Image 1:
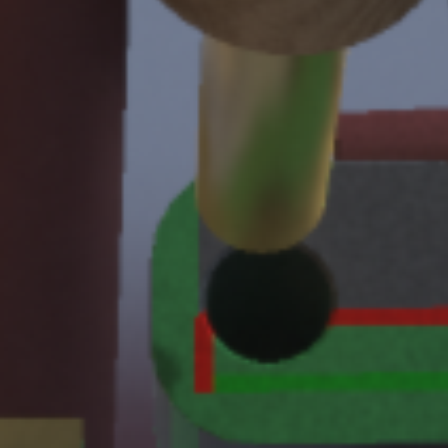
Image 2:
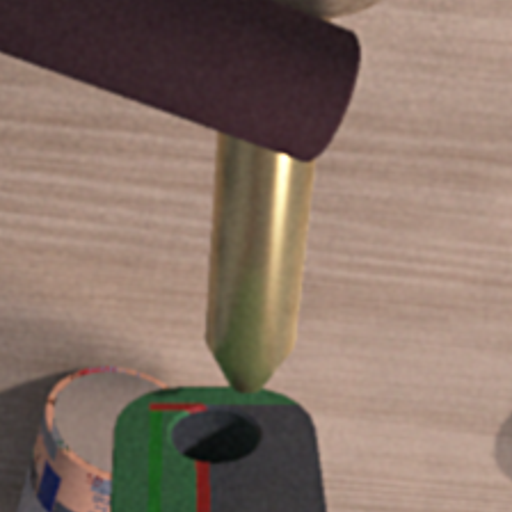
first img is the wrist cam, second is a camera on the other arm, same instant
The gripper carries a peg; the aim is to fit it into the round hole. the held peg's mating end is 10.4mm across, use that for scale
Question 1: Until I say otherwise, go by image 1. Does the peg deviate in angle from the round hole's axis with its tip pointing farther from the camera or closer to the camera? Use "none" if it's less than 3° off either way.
none

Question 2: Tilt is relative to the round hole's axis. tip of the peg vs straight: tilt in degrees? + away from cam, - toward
-2°

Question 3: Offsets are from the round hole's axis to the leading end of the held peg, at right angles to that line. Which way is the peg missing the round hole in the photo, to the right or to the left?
It's missing it to the left.

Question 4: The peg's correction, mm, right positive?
1.2 mm

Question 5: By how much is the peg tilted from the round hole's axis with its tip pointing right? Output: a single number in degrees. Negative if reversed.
-1

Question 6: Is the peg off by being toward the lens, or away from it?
Away from the lens, 3.6 mm.

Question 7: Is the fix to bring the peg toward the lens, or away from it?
Toward the lens, 3.6 mm.
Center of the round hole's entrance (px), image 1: (268, 299)
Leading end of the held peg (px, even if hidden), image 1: (257, 225)
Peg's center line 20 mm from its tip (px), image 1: (268, 111)
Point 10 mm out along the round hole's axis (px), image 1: (270, 252)
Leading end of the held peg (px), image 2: (246, 382)
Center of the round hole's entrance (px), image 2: (214, 433)
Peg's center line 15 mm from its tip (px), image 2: (255, 274)
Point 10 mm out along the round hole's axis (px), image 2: (216, 365)
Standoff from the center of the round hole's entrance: 6.9 mm
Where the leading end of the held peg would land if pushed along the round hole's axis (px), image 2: (244, 428)
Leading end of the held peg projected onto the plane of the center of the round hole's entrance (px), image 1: (255, 257)
